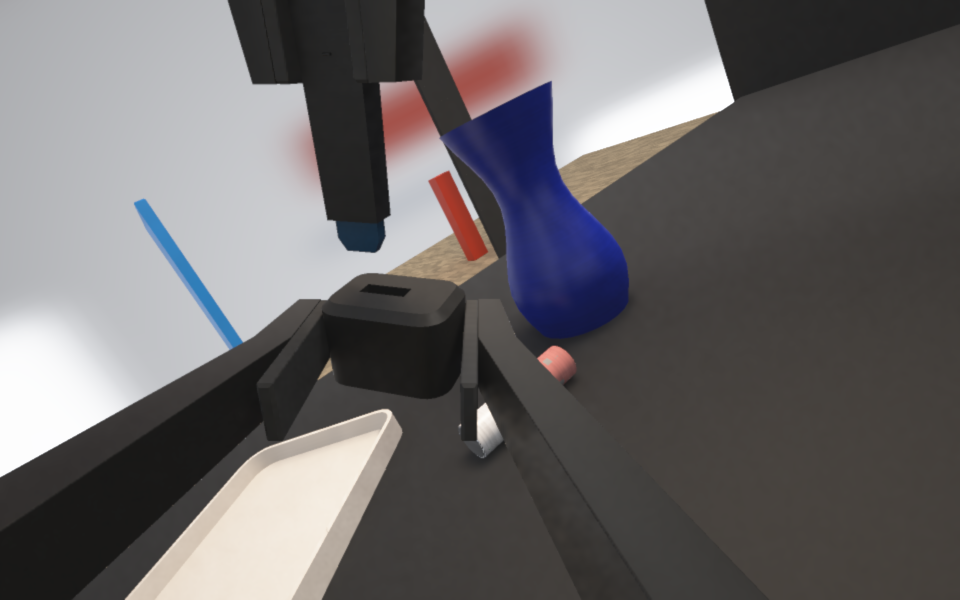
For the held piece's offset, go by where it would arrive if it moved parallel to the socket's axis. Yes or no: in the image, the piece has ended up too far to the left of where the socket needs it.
Yes
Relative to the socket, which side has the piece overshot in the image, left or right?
Left
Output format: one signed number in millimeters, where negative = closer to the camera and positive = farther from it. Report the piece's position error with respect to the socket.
2.7
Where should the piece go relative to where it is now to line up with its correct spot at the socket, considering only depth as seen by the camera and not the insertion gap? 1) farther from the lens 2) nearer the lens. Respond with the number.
2
